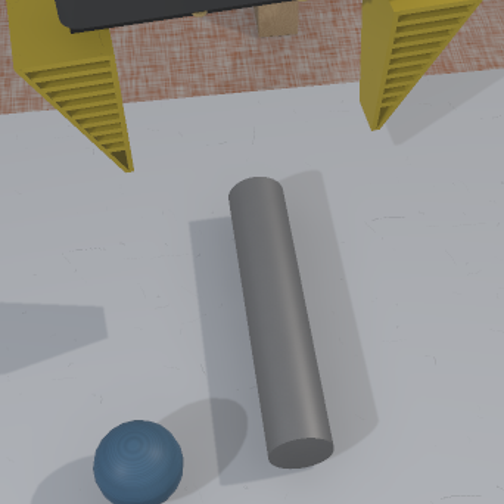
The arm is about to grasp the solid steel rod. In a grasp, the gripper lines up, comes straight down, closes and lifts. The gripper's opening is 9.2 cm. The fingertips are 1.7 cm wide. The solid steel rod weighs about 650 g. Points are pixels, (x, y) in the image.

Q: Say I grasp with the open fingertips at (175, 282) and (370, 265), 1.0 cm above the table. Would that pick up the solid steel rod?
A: Yes.
